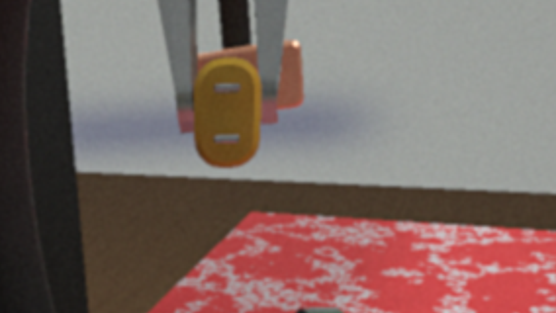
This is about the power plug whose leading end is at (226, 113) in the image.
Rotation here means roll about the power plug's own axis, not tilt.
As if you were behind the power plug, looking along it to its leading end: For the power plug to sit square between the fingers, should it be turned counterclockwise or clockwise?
clockwise
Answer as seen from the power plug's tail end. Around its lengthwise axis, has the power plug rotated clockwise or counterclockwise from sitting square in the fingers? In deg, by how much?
counterclockwise, 4°
